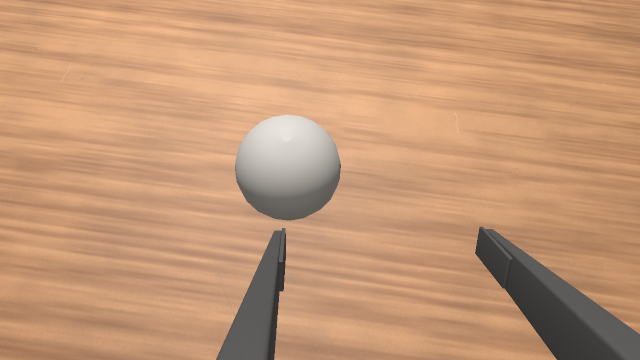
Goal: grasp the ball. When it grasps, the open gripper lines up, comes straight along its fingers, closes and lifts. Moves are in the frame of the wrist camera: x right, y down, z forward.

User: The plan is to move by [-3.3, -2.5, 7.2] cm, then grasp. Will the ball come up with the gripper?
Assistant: Yes.
